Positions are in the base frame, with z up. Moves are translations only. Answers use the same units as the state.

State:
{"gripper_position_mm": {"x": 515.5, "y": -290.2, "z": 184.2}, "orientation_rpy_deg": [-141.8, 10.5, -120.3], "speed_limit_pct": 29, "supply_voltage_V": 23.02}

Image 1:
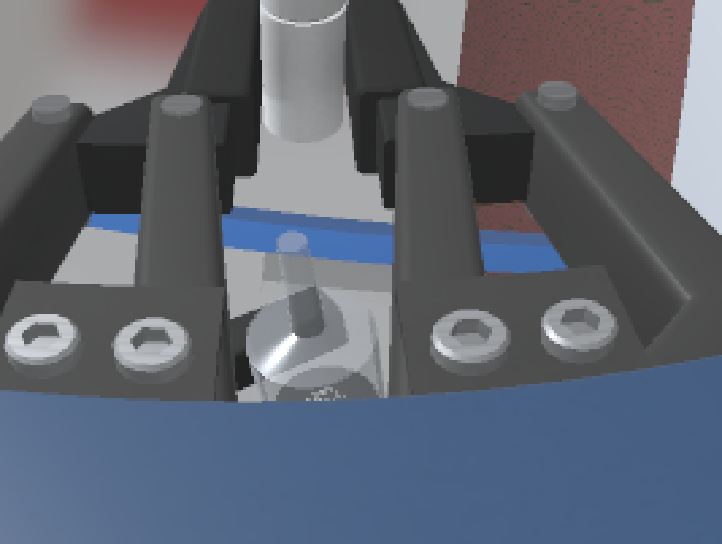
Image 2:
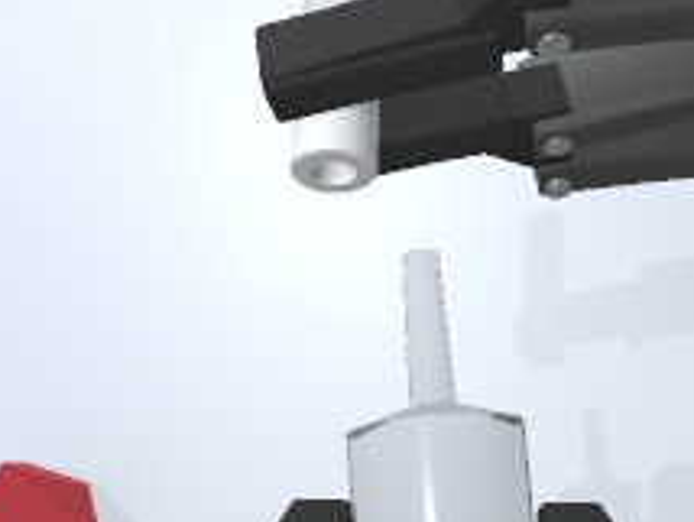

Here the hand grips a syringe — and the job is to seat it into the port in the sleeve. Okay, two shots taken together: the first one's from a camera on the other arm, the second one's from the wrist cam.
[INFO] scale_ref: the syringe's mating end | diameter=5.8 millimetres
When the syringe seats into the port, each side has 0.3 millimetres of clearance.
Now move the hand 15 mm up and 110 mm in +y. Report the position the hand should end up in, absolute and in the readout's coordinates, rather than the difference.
{"x": 515.5, "y": -180.2, "z": 199.2}
